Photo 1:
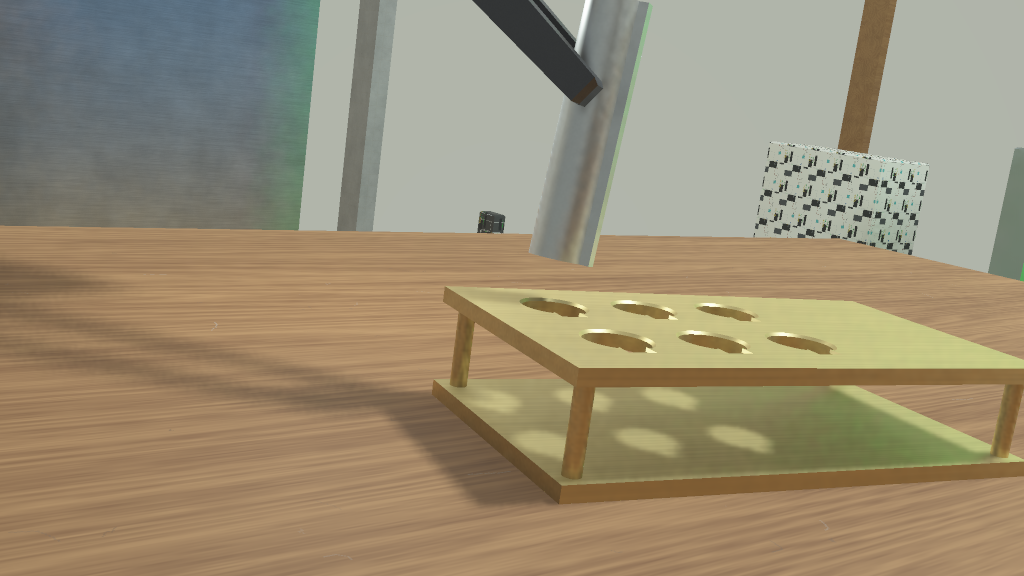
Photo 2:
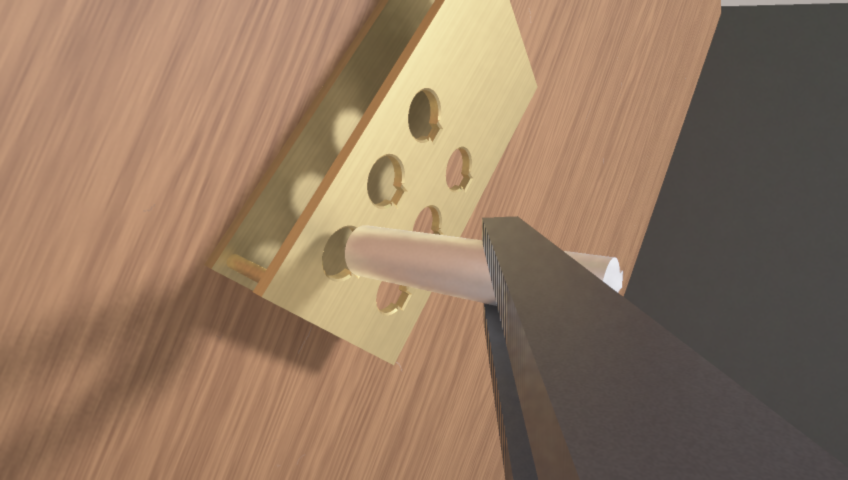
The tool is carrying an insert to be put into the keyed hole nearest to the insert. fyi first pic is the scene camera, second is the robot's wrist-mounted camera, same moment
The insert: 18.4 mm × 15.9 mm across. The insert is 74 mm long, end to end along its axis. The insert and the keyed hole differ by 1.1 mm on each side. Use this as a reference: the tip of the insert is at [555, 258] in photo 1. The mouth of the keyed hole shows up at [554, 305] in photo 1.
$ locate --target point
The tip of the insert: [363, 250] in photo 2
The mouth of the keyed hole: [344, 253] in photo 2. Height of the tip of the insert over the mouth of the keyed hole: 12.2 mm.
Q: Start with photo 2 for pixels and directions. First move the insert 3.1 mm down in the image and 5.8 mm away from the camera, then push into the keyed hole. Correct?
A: No. Tilt the insert's tail end 8° down in the image, pivoting on its leading end. Twist it 42° clockwise, as seen from its tail end. Then make that move, and slide it straight in.
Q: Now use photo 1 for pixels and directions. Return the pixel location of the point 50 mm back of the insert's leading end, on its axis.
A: [595, 83]
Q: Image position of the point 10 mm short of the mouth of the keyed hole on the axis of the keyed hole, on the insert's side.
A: [559, 270]
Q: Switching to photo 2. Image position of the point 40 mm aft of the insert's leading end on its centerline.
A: [475, 270]
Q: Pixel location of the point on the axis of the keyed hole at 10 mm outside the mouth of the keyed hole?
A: [366, 262]
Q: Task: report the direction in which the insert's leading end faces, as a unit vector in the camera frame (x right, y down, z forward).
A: [-0.81, -0.11, 0.58]
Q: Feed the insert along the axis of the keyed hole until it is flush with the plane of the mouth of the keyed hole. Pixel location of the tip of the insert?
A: [336, 240]
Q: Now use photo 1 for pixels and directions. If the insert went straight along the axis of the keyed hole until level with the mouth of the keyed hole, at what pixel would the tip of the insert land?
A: [550, 300]
